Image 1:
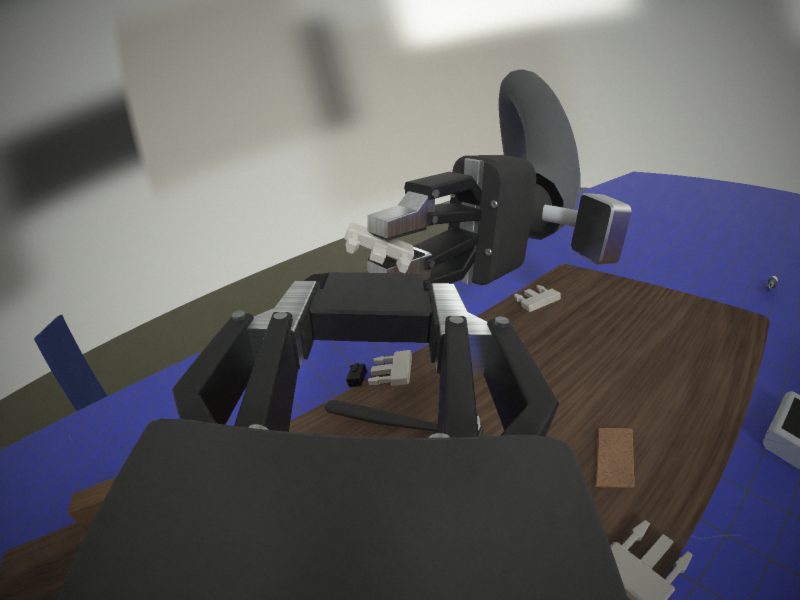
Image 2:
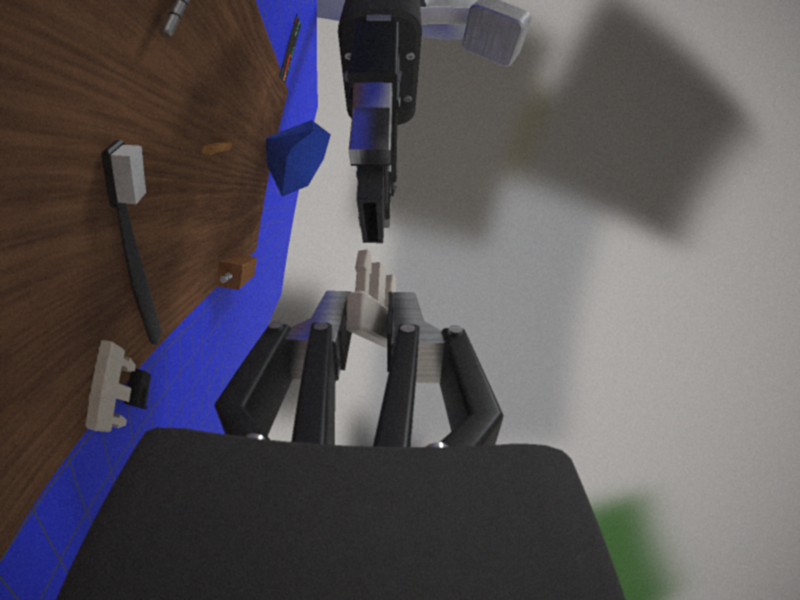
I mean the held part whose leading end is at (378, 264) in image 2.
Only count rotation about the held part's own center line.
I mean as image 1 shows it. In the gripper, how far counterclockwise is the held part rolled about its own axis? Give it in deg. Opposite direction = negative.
-21

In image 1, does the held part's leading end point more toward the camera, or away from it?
Toward

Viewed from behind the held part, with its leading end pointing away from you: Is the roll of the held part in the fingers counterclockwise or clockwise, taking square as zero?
Counterclockwise

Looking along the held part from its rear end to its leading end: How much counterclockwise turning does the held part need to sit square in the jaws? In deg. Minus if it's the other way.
-21
